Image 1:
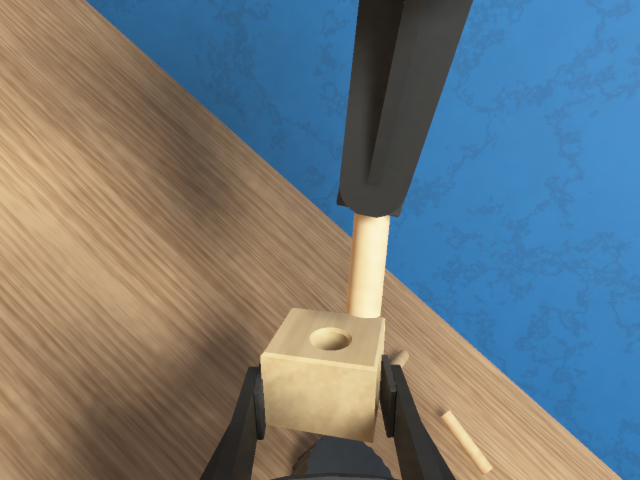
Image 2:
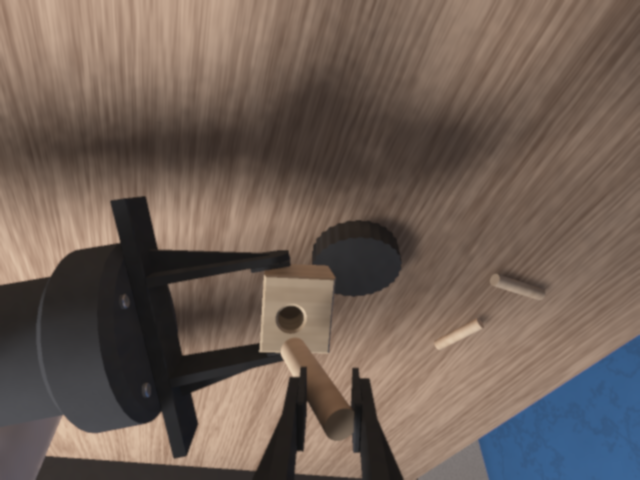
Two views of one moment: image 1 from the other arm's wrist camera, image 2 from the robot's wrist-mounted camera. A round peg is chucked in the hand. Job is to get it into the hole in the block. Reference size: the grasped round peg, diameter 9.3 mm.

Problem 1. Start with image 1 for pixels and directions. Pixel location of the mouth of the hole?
(330, 338)
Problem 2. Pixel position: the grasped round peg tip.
(362, 312)
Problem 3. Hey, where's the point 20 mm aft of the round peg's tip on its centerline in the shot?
(369, 238)
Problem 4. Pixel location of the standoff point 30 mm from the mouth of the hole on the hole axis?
(331, 235)
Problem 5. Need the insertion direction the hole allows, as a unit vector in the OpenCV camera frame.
[0.00, 0.95, 0.32]
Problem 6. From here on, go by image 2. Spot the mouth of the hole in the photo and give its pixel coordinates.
(291, 318)
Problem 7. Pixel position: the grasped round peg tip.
(293, 349)
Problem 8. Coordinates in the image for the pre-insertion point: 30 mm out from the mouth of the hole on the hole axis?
(295, 351)
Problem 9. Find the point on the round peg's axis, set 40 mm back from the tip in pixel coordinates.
(334, 413)
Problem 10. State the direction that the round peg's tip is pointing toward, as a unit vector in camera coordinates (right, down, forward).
[-0.34, -0.20, 0.92]
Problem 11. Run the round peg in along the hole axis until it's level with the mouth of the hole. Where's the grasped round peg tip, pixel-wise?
(292, 340)
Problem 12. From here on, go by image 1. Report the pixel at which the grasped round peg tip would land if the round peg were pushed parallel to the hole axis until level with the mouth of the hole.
(362, 340)
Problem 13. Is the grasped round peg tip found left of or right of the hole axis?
Right
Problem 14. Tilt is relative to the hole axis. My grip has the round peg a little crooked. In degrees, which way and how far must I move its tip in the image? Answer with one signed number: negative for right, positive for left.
-4°
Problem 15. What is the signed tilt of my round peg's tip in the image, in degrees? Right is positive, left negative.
-4°
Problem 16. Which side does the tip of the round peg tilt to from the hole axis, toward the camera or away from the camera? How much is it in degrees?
Toward, 13 deg
